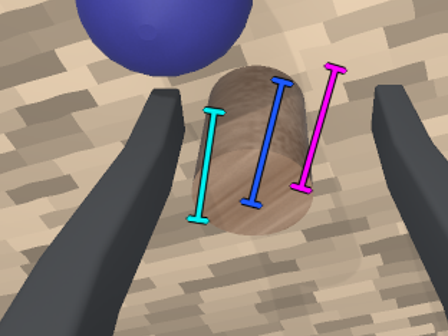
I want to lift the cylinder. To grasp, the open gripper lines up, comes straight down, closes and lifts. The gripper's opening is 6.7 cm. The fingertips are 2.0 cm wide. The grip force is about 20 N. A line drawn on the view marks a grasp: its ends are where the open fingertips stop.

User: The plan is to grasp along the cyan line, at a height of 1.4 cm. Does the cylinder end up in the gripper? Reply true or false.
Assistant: false
